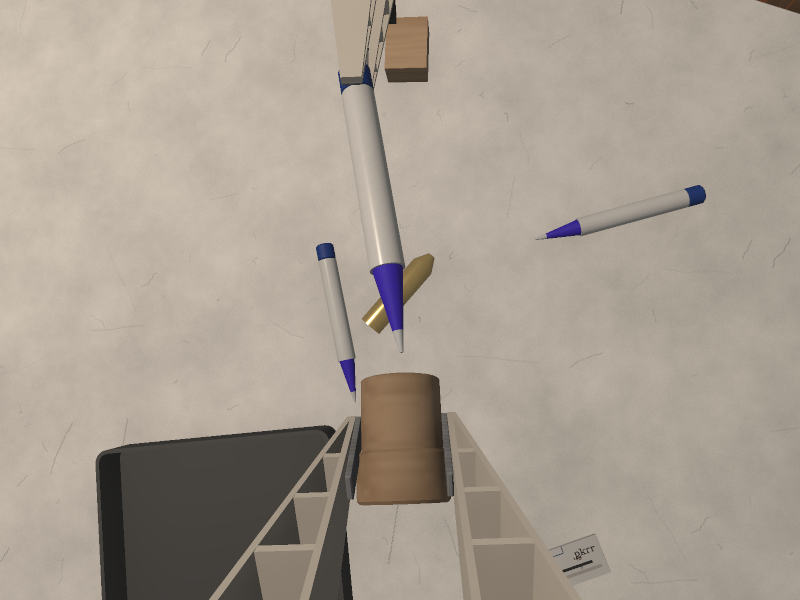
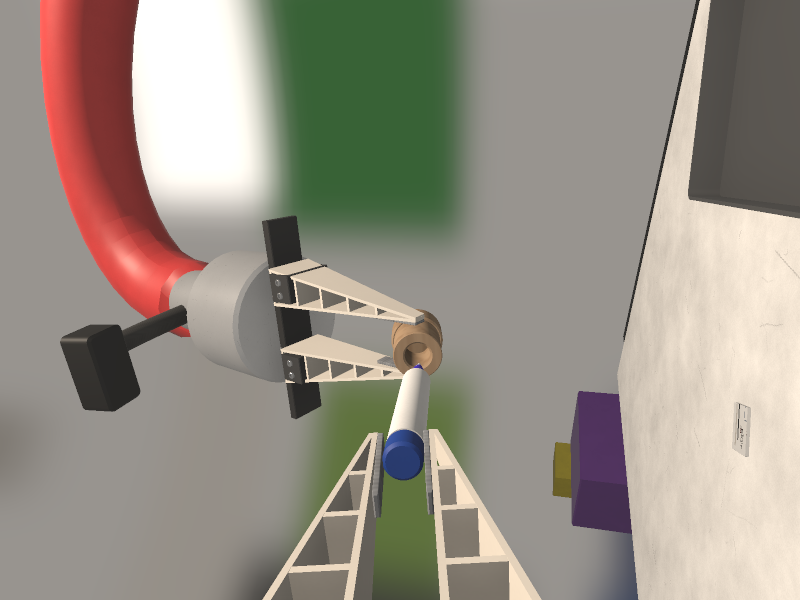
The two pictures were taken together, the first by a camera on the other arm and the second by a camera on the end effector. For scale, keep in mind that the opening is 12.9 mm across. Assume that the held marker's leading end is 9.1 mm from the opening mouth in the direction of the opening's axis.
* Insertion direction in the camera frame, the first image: [0.03, 0.95, -0.32]
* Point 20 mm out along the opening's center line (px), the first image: (398, 319)
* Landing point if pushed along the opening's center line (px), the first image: (402, 380)
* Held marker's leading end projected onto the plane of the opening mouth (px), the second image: (418, 357)
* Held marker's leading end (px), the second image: (419, 364)
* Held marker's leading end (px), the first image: (401, 352)
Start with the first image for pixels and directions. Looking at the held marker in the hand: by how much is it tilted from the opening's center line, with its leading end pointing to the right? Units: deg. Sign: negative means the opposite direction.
8
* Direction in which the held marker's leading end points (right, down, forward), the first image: [0.16, 0.95, -0.27]
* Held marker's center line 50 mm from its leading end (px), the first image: (377, 211)
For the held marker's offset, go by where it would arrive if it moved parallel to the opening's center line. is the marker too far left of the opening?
no
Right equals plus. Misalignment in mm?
1 mm
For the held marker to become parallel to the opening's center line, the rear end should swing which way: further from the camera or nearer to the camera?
Further
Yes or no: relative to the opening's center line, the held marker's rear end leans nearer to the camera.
Yes
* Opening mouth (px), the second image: (417, 355)
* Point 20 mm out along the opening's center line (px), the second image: (418, 371)
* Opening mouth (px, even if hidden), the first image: (400, 380)
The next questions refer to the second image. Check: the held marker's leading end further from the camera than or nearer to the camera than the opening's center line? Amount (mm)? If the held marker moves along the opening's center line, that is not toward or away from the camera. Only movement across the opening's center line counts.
Further, 1 mm
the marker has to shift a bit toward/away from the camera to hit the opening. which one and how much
toward, 1 mm
